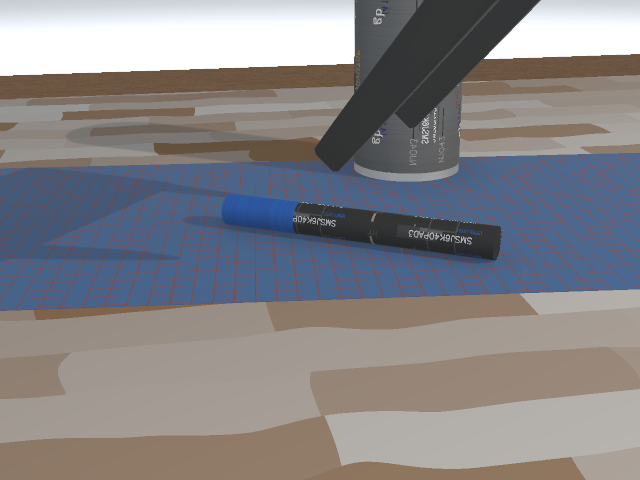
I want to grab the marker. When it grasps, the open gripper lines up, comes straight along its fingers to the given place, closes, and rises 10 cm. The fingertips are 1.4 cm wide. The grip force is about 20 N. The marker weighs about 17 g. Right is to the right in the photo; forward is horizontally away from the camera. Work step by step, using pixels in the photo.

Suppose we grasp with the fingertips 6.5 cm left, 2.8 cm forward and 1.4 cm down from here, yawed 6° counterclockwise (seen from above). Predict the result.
Open fingertips: (195, 177) and (269, 135)
Their height above the table: 3.8 cm
Way in: clear.
Between the pads: nothing. They close 2.7 cm to the side of it.
Answer: The fingers miss it, and close on air.
